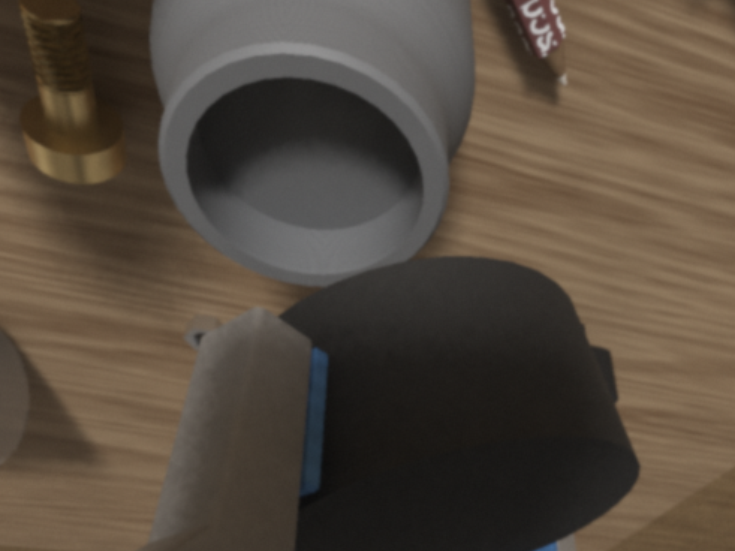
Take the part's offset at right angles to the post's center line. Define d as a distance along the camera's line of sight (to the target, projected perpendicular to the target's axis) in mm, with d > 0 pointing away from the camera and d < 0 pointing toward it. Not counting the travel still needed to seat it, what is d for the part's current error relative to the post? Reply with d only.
1
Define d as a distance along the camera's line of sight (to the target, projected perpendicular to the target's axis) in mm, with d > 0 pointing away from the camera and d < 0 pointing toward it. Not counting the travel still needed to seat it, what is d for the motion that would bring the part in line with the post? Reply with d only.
-1
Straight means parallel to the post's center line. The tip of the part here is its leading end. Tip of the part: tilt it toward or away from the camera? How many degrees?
Away, 2°
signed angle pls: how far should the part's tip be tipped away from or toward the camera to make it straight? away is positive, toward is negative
+2°
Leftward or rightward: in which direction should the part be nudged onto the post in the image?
Leftward
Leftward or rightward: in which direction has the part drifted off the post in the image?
Rightward
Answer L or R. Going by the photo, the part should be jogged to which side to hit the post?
L
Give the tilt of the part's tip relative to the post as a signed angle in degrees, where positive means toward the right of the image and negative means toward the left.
-14°
